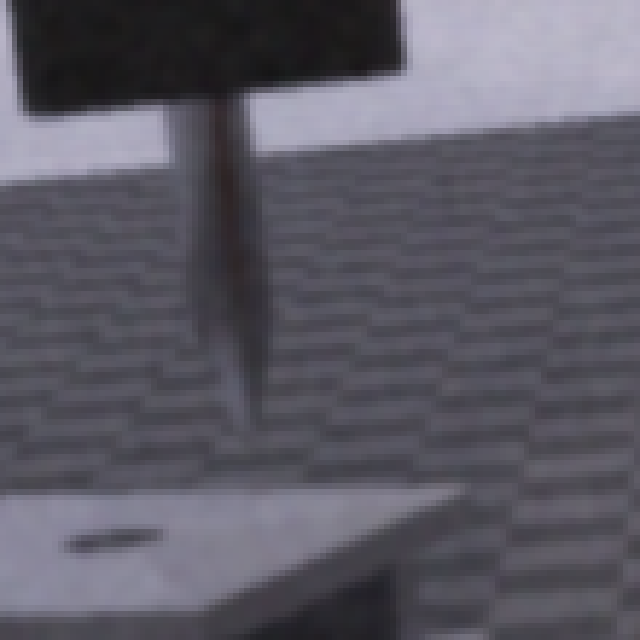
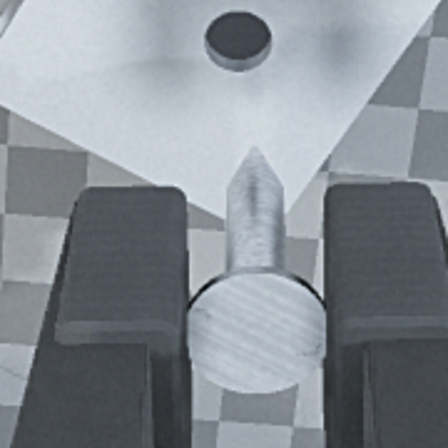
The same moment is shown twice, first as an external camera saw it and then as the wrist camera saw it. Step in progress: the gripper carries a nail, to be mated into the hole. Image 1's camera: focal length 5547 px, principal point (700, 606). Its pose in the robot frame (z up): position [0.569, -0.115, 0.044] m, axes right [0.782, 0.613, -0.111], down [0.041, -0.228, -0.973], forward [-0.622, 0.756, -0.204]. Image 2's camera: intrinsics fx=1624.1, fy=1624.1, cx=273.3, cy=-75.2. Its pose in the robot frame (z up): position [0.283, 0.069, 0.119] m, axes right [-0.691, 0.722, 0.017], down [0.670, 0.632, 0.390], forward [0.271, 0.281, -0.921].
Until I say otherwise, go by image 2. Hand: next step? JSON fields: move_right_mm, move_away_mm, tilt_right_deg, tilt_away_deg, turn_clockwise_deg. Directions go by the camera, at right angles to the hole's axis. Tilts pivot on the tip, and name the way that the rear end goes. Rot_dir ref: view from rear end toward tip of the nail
{"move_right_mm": -1.5, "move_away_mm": -8.9, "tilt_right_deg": 0, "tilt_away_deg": 0, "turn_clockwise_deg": 0}
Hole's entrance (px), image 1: (112, 540)
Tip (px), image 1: (249, 444)
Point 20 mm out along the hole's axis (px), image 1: (67, 212)
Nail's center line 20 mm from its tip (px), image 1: (206, 116)
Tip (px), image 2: (254, 148)
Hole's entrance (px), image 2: (238, 41)
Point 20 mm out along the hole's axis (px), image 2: (237, 152)
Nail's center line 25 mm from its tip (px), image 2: (256, 312)
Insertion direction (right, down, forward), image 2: [-0.02, -0.39, 0.92]
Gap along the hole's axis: 4.5 mm
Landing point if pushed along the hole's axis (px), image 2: (254, 124)
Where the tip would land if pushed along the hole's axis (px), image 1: (259, 516)
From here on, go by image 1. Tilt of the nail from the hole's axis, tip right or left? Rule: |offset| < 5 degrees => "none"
none
